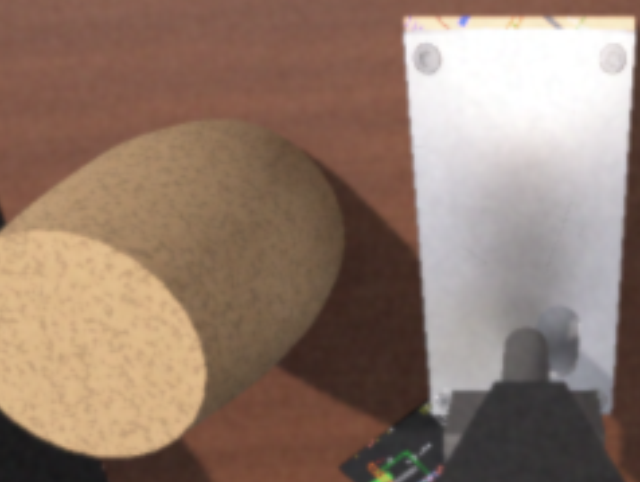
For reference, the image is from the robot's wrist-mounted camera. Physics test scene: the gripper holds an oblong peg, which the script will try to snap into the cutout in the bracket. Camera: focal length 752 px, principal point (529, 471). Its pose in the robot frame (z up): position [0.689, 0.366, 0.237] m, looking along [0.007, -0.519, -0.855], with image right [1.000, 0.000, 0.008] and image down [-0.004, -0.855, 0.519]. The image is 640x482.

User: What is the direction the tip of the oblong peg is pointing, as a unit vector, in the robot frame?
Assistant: [0.01, -0.01, -1.00]
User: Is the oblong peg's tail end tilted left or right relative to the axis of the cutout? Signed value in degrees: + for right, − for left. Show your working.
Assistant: Tip at (526, 364)
10 mm back along its center line: (526, 379)
If it were straight, that would be at (526, 380)
The difference has a component of 0.3 px left
At about 3.83 px/mm, that's 0.3 / 3.83 = 0.1 mm
Its tail end leans asin(0.1 / 10) = 1° that way, so its tip points right
So: -1
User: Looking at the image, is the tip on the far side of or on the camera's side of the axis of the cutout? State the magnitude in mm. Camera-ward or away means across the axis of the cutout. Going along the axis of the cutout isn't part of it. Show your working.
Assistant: Tip at (526, 364), cutout at (558, 342)
Gap along the axis ≈ 14.0 mm
Pushed straight in, it lands at (525, 345)
Its miss has a component of 0.7 px away from the camera
Scale that way ≈ 3.27 px/mm
Offset = 0.7 / 3.27 = 0.2 mm
So: far side, 0.2 mm
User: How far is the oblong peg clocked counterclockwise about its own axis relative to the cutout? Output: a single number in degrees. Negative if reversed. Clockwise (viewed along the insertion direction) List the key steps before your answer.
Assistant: Across its tip, its midline runs from (504, 364) to (548, 364)
Matched to the cutout, that would run from (504, 364) to (548, 364)
So it's rolled about 0°
So: 0
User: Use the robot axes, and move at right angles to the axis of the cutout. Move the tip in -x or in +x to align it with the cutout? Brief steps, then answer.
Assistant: Move right ≈ 9.4 mm, along [1.00, 0.06, 0.00]
Move away from the camera ≈ -0.2 mm, along [0.06, -1.00, 0.00]
x: 9.4 × 1.0 + -0.2 × 0.06 = 9.4 mm
So: +x
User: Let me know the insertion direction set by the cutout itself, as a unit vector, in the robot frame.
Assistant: [0.00, 0.00, -1.00]
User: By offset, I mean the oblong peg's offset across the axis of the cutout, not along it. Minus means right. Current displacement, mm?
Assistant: 9.4 mm
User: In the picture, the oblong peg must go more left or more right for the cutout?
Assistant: More right
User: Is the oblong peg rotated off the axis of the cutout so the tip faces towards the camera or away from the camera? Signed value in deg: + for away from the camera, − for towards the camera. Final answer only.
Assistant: 1
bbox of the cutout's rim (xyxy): [536, 306, 580, 377]
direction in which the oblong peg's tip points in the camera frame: [0.00, -0.51, 0.86]
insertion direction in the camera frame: [-0.01, -0.52, 0.85]
